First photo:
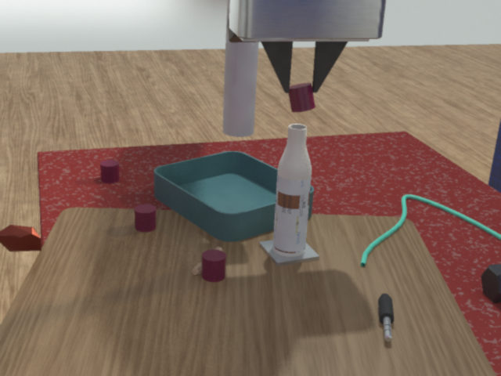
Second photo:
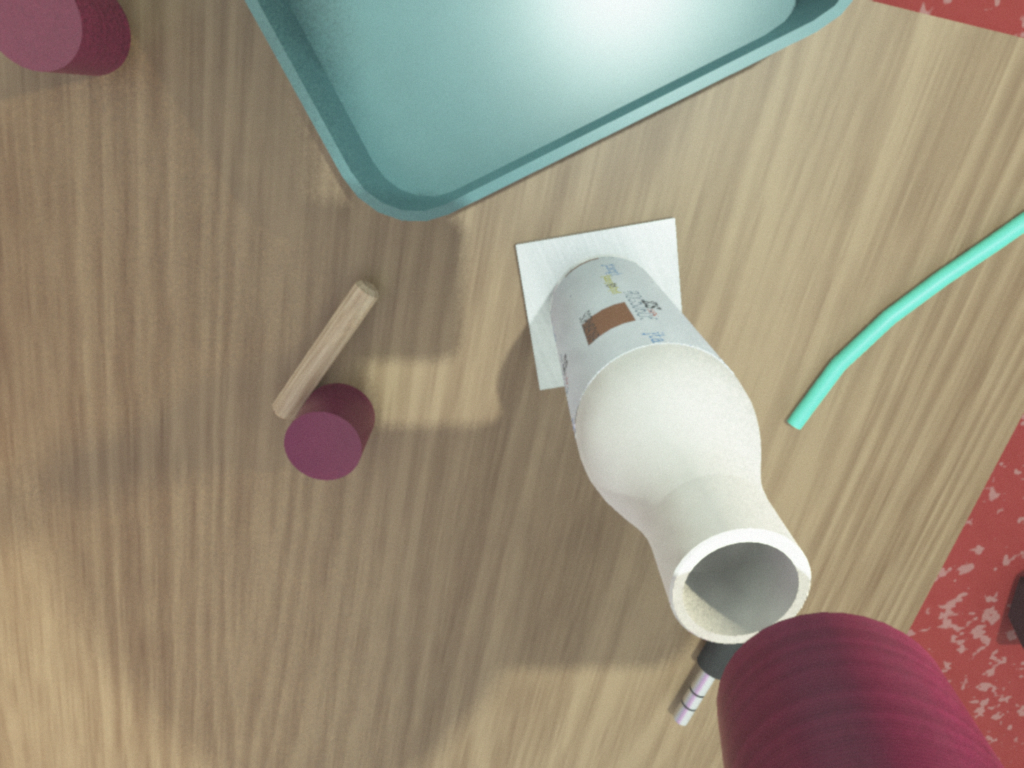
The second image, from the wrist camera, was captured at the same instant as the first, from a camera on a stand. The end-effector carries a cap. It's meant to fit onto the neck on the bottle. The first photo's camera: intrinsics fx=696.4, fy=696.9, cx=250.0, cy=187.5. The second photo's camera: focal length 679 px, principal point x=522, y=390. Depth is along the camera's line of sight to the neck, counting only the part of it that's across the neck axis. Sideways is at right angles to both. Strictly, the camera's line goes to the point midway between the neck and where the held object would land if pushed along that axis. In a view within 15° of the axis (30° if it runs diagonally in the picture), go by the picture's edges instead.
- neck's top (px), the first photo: x=297, y=126
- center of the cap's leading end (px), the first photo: x=303, y=109
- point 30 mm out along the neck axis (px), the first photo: x=300, y=96
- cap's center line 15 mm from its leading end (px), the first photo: x=300, y=94
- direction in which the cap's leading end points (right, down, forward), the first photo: [0.20, 0.94, 0.28]
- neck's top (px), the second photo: x=740, y=590
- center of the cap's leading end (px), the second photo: x=830, y=710
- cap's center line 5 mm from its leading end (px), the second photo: x=842, y=744
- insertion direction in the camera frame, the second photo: [-0.02, -0.38, 0.92]
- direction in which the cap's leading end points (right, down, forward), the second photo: [0.19, -0.22, 0.96]
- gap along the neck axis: 17.7 mm
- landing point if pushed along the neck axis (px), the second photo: x=770, y=598
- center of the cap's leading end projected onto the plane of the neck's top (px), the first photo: x=302, y=127
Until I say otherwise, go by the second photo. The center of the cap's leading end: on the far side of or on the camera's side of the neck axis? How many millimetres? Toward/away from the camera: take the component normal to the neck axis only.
far side, 3.1 mm
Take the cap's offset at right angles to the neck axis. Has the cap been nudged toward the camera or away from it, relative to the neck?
Away from it
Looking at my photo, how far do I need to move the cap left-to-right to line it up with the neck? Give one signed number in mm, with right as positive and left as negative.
-2.9 mm
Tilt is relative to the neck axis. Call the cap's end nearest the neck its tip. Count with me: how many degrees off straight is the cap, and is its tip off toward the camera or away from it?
14 degrees, away from the camera.
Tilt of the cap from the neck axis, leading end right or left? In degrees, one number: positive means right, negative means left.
6
